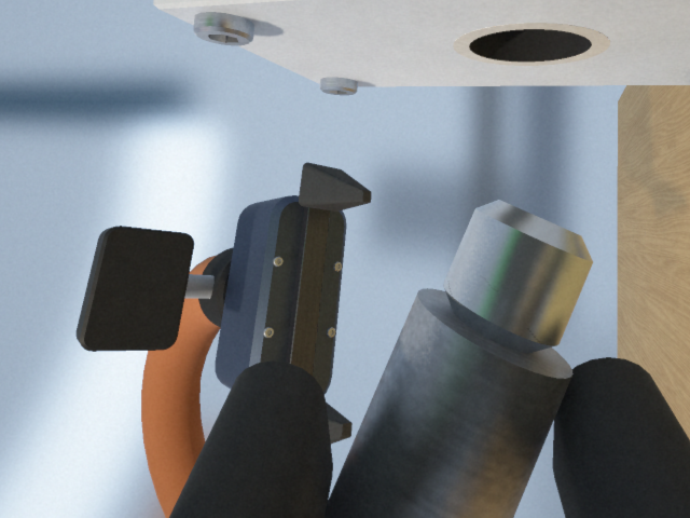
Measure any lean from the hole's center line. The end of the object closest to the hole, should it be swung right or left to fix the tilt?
It should be swung left.

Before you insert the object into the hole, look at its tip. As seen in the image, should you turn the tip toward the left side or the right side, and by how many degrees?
The left side, 21 degrees

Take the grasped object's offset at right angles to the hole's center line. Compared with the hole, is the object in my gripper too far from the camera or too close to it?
It's too close to the camera.

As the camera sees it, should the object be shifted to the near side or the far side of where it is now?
the far side

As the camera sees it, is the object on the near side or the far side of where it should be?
the near side

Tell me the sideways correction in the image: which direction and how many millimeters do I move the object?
Left, 2 mm

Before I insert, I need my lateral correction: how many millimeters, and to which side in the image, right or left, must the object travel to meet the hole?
2 mm, left
